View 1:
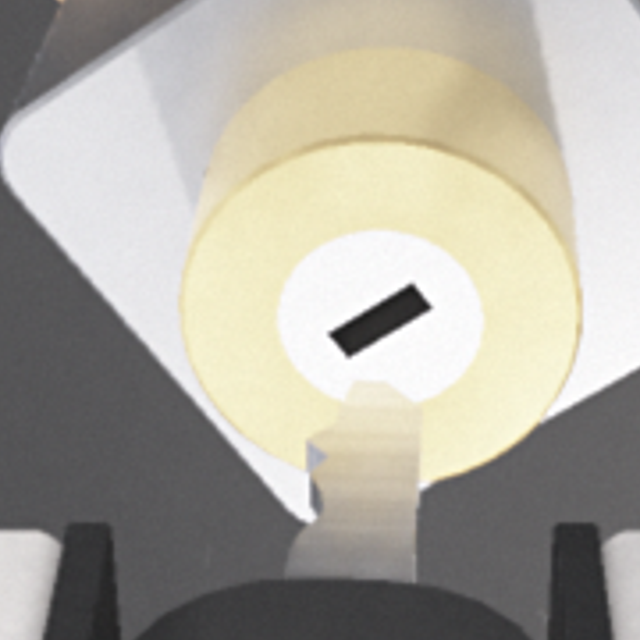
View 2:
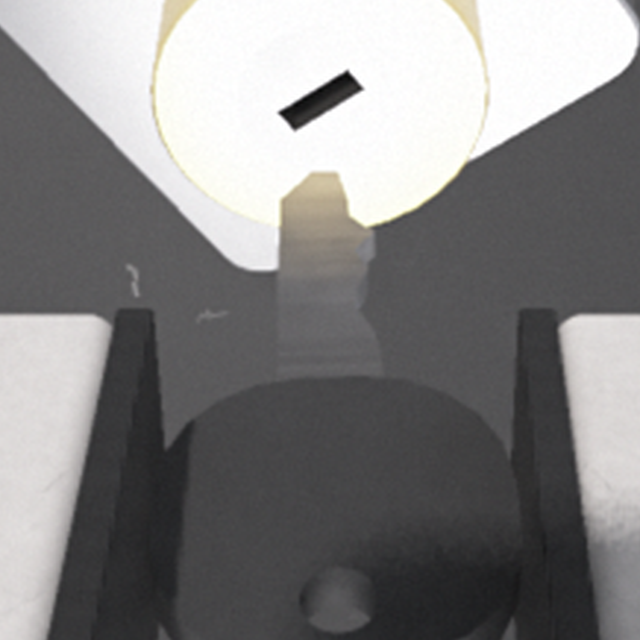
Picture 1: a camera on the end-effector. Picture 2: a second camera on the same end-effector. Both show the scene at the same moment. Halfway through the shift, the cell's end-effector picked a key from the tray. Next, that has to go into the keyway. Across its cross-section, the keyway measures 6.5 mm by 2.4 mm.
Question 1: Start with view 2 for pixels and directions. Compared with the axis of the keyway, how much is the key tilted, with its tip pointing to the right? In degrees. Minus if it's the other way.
-1
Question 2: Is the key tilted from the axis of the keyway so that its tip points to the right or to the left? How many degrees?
Left, 1°
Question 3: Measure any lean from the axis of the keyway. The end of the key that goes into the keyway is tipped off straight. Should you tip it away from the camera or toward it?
away
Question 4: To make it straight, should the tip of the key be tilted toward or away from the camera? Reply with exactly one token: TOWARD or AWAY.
AWAY
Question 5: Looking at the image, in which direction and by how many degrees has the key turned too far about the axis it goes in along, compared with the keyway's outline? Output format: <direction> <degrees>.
clockwise 35
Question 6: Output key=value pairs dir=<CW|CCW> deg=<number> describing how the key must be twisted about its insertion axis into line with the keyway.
dir=CCW deg=35
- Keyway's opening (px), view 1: (380, 320)
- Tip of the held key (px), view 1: (369, 395)
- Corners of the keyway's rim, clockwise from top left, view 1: (324, 332), (413, 279), (435, 308), (347, 360)
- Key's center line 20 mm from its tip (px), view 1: (345, 605)
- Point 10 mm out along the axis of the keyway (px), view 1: (373, 410)
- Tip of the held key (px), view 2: (324, 182)
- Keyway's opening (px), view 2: (320, 100)
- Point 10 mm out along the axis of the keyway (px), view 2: (320, 183)
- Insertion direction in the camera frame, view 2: [-0.03, -0.53, 0.84]
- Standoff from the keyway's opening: 0.009 m
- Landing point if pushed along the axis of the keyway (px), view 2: (324, 106)
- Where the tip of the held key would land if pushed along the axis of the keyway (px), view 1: (375, 313)
